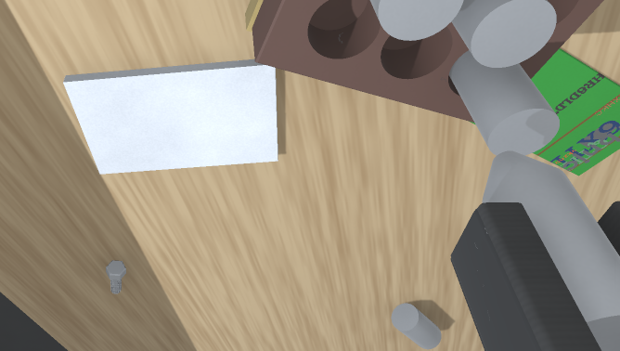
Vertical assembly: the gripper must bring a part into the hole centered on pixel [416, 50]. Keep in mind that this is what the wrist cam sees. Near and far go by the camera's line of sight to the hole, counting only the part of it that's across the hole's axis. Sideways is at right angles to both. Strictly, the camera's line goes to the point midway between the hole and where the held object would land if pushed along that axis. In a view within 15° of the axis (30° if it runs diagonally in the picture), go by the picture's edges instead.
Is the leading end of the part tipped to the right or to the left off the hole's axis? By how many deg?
0°
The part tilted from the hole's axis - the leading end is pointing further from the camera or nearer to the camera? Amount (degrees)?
0°
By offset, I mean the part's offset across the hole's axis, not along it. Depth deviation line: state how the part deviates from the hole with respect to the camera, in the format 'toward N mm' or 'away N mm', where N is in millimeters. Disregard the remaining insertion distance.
away 9 mm
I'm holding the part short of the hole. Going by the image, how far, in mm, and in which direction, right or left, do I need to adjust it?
6 mm, left
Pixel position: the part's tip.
x=505, y=159
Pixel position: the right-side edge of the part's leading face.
x=518, y=154
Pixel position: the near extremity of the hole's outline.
x=402, y=25
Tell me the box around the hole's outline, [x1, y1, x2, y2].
[380, 19, 452, 79]
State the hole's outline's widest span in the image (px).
76 px
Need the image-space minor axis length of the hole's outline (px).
54 px
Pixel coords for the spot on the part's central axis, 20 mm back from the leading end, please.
x=543, y=227
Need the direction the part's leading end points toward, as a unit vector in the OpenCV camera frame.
[0.00, -0.71, 0.70]
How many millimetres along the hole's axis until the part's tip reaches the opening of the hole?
41 mm
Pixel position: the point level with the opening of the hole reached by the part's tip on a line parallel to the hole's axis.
x=448, y=59
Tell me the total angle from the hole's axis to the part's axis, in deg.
1°
